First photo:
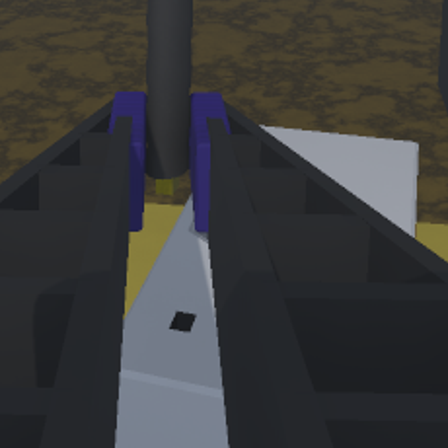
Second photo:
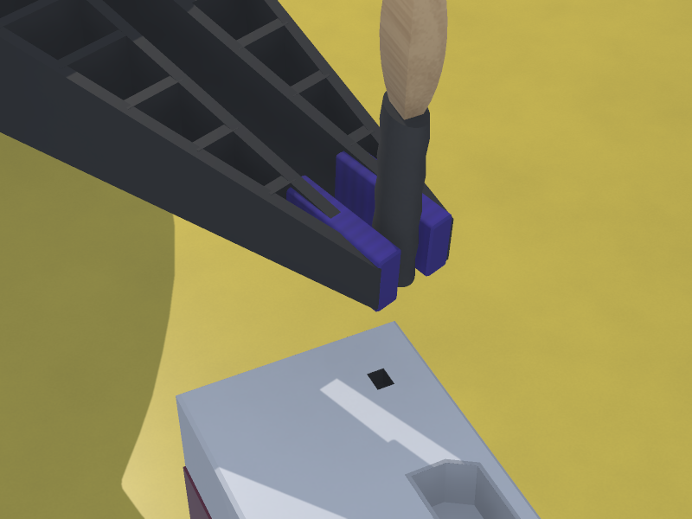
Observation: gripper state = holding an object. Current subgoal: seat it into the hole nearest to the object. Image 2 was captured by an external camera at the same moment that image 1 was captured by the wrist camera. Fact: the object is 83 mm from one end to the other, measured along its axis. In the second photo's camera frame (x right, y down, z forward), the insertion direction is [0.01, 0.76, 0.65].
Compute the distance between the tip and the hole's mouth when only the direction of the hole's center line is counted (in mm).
29.2
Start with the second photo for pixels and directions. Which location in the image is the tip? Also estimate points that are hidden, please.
[391, 280]
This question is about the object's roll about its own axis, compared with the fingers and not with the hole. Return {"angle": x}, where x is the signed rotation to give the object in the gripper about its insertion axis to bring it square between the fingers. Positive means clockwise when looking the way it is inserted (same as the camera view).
{"angle": -16.8}
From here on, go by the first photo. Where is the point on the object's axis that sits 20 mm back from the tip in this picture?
[168, 89]
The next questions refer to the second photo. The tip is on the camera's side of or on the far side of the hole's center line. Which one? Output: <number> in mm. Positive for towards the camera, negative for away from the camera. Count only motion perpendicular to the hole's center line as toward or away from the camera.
-1.0
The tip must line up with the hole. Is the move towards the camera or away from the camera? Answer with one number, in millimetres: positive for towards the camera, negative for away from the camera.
1.0
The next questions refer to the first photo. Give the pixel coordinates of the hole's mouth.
[183, 321]
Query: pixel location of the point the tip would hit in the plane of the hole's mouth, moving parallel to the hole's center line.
[172, 319]
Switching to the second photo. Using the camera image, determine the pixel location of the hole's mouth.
[380, 378]
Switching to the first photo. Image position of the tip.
[167, 189]
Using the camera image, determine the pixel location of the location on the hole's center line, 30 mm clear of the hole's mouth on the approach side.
[178, 188]
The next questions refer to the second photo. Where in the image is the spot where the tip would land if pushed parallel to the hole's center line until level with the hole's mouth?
[389, 376]
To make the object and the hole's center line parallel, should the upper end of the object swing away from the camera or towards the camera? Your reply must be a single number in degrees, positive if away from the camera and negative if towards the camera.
6.7
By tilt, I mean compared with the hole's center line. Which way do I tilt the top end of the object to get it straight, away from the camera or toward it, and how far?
Away from the camera, 6.7 degrees
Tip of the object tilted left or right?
Left
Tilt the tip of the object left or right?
Right
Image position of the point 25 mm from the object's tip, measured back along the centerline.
[398, 196]
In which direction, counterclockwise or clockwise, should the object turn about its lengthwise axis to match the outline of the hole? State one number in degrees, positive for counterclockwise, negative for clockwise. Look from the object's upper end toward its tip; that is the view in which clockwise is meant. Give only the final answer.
-1.0
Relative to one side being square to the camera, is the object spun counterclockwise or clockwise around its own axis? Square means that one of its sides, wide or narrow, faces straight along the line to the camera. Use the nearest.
counterclockwise
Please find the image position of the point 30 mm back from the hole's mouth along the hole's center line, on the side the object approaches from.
[381, 280]
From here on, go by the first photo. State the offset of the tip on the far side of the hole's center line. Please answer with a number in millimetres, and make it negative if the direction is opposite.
0.8
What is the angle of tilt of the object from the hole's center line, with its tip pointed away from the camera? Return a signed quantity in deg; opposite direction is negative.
-6.8
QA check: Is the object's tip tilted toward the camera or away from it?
The tip is tilted 6.8° toward the camera.
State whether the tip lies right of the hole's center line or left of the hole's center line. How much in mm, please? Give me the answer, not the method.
2.2 mm left
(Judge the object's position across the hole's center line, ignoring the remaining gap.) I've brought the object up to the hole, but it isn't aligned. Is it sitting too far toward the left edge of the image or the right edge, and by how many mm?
The left edge, 2.2 mm
